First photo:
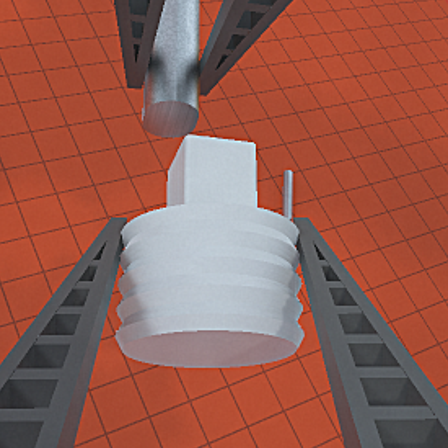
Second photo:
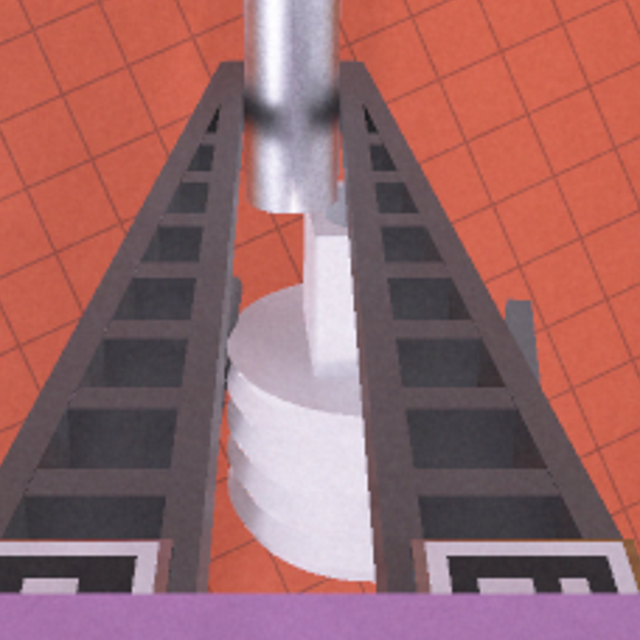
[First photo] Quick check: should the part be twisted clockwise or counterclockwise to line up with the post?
counterclockwise
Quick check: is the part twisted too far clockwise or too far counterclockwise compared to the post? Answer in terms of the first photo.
clockwise
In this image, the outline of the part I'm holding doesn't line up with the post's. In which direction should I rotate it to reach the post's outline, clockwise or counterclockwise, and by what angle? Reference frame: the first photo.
Counterclockwise, 4°.
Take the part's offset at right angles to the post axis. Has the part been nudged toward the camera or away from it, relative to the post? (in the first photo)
Away from it
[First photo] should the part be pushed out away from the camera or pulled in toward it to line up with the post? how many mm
pulled in toward the camera, 10.3 mm
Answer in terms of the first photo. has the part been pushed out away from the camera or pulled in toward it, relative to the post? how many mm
pushed out away from the camera, 10.3 mm
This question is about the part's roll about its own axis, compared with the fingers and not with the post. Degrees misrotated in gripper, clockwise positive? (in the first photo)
+15°
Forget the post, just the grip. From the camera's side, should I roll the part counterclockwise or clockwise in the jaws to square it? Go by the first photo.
counterclockwise
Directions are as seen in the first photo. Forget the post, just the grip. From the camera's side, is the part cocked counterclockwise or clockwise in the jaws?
clockwise
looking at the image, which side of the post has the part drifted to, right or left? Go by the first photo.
right
